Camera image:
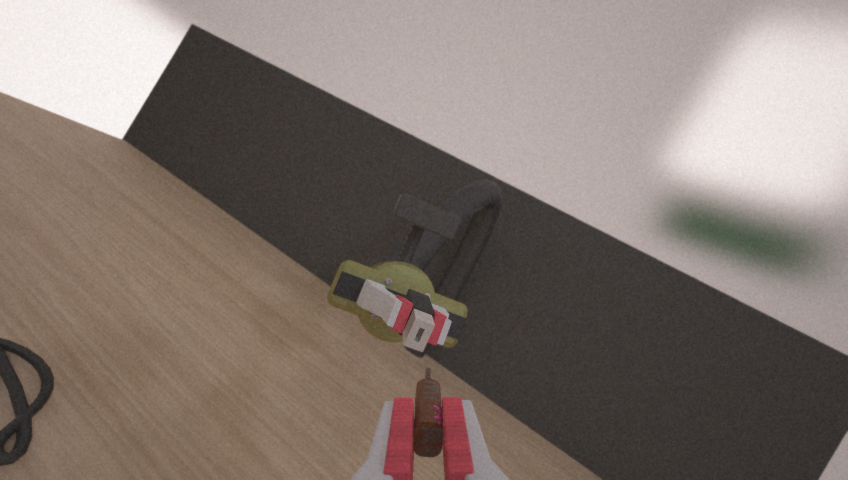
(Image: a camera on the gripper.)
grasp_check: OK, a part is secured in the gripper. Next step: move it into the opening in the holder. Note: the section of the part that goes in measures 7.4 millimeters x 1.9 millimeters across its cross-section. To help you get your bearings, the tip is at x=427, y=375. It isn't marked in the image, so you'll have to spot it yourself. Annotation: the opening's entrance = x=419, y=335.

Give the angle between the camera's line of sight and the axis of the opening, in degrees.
27

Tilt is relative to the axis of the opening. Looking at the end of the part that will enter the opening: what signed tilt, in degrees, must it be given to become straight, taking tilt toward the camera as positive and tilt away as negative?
3°

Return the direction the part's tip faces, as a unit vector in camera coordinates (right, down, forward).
[0.00, -0.16, 0.99]

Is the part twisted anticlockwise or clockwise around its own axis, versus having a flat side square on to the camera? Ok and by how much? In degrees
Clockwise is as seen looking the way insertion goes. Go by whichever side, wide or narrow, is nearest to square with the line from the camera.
6° clockwise

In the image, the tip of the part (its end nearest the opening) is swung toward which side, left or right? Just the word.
right

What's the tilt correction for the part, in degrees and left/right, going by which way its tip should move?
6° left

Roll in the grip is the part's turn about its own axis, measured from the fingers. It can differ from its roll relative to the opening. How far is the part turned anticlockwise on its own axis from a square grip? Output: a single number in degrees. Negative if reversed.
-6

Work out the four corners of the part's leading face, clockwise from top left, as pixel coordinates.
x=425, y=367, x=430, y=367, x=428, y=383, x=424, y=382

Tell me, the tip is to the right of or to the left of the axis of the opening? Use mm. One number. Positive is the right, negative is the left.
0

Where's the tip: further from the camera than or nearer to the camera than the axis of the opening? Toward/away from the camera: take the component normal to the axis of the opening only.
Nearer

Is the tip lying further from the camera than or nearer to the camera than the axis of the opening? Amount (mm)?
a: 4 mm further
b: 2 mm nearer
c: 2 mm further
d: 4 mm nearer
b

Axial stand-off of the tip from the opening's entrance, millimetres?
41 mm

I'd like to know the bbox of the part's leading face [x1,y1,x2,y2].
[424, 367, 430, 383]

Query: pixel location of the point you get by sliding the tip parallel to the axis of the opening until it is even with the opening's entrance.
x=418, y=332

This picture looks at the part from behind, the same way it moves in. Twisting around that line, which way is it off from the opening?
Counterclockwise.

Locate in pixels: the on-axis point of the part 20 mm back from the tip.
x=427, y=405
